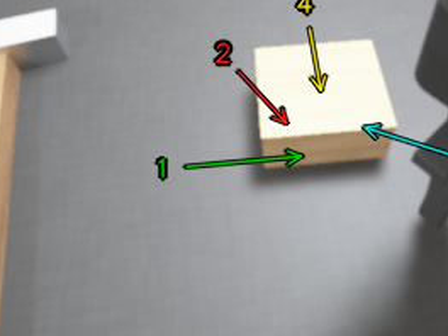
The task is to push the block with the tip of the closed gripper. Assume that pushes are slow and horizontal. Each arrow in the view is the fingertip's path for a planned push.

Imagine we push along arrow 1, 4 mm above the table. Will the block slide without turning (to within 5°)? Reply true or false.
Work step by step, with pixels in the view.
The push goes from (185, 166) to (301, 156).
In the view, it goes mostly right.
The center of mass is at (319, 101). Projected to the push's height, it's at (318, 113).
The push's line passes below the center of mass.
Pushing right, below the center of mass, turns it counterclockwise.
Answer: false
